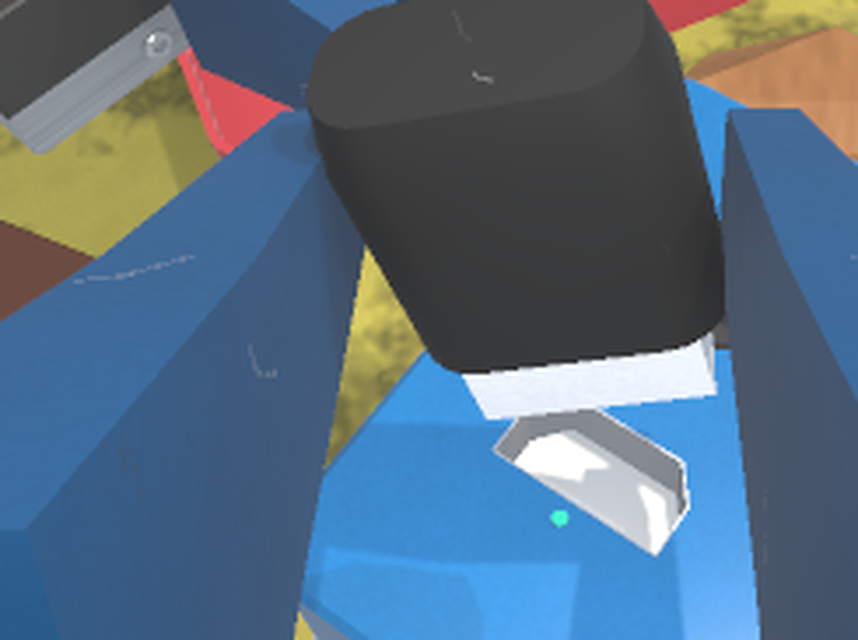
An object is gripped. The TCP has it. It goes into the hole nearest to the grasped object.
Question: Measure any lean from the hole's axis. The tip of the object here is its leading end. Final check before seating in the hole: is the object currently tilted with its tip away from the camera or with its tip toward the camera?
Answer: It is tilted with its tip 8° toward the camera.
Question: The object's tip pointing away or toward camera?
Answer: toward
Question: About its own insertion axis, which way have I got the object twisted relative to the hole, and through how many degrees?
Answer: Counterclockwise, through 34 degrees.
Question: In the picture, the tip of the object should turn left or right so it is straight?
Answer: left
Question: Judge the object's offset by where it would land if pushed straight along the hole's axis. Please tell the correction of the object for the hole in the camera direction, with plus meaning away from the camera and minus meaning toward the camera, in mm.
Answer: +2.9 mm
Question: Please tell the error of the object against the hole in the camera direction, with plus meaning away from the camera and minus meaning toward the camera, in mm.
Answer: -2.9 mm
